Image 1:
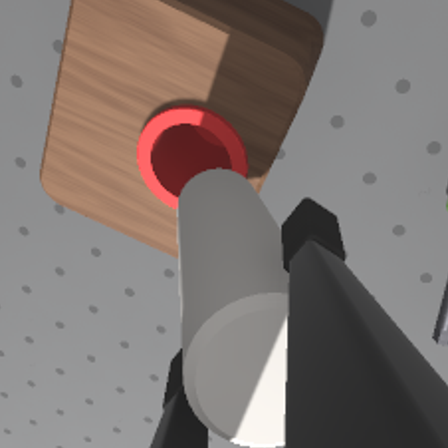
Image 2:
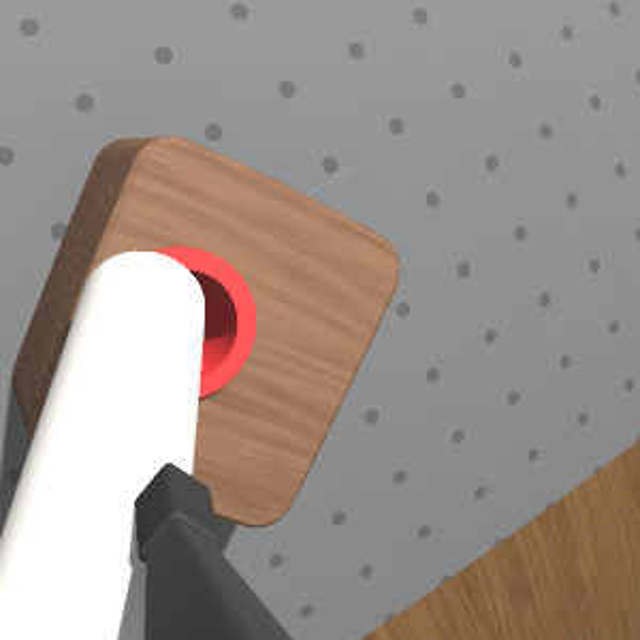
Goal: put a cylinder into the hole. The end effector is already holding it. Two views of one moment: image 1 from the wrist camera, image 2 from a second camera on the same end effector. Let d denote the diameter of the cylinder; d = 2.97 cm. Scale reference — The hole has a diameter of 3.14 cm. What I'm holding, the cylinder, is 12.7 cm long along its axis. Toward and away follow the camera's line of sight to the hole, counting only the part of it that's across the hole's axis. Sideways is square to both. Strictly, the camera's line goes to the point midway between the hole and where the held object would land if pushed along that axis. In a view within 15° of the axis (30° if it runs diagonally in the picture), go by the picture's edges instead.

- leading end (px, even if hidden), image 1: (218, 209)
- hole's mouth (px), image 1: (190, 164)
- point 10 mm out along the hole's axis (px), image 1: (182, 176)
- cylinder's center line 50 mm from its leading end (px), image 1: (230, 249)
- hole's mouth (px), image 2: (181, 326)
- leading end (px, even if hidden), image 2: (143, 303)
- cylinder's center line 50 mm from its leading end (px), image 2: (120, 418)
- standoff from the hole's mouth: 14.8 mm
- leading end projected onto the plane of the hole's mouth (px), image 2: (130, 293)
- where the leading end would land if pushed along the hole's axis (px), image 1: (227, 190)

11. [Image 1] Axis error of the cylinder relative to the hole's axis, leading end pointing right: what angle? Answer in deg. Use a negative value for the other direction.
-8

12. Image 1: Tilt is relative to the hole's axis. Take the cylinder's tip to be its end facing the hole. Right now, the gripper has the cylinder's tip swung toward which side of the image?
Left

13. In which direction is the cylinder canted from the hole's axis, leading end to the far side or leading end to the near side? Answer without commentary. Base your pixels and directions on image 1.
far side

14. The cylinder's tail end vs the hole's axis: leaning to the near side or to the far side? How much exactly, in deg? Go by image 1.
near side, 24°

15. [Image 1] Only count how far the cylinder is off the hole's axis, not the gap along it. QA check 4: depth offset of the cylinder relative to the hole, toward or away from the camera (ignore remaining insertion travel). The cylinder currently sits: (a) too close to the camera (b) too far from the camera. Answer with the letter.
b

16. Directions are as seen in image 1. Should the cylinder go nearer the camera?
Yes

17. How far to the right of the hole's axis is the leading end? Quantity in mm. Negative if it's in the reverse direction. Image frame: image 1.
16.7

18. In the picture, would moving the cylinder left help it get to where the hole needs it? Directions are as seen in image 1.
Yes
